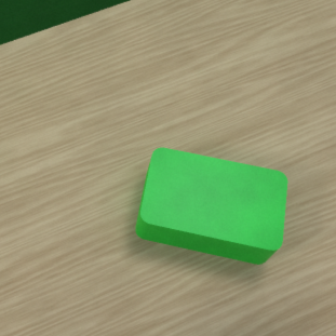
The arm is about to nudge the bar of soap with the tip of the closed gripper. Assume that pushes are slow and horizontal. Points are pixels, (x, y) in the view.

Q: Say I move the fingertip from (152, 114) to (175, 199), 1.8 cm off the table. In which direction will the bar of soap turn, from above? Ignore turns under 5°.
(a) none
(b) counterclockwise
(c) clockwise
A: b
